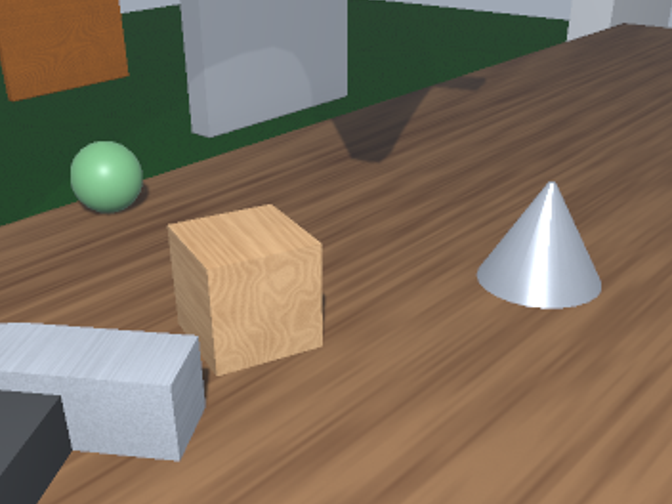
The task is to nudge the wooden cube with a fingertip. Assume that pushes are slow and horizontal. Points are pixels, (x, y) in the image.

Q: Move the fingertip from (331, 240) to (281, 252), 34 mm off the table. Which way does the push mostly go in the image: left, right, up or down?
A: left

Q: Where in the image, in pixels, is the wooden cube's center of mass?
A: (245, 286)

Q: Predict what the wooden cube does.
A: It slides along with almost no turn.
